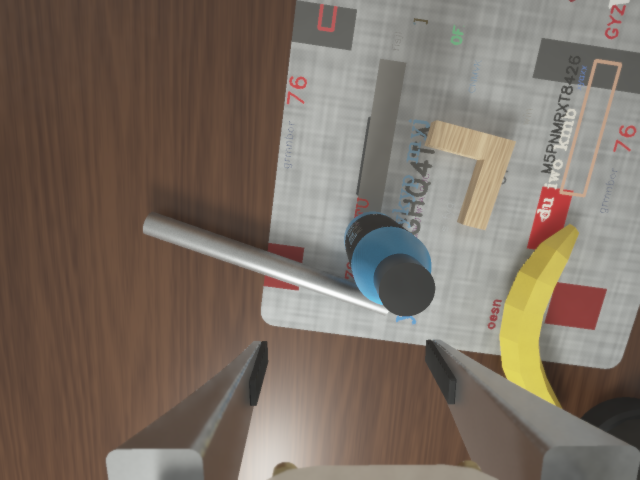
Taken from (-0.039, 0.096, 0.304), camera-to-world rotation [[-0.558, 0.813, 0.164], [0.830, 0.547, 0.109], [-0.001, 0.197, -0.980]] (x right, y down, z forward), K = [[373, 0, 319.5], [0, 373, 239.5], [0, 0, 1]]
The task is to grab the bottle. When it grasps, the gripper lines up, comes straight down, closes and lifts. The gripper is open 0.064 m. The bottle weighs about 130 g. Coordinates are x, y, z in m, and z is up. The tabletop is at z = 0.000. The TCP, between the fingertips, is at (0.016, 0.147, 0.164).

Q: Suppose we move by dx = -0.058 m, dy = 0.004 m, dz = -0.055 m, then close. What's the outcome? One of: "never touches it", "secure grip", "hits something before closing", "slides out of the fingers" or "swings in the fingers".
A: never touches it

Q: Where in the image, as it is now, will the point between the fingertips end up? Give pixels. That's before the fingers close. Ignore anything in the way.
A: (407, 219)

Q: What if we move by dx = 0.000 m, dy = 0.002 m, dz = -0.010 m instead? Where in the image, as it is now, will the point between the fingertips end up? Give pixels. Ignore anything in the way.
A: (349, 342)

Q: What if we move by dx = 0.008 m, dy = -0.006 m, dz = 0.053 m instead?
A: (323, 457)

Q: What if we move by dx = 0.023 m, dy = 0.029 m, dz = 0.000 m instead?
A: (372, 426)

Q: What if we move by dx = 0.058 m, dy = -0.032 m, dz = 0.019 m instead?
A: (191, 449)

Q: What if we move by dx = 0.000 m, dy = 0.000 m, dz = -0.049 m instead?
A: (339, 306)

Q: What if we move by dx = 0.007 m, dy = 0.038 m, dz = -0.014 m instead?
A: (403, 389)

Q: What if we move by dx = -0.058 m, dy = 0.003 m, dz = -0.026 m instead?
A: (421, 228)

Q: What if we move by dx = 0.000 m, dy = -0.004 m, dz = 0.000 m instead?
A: (339, 346)
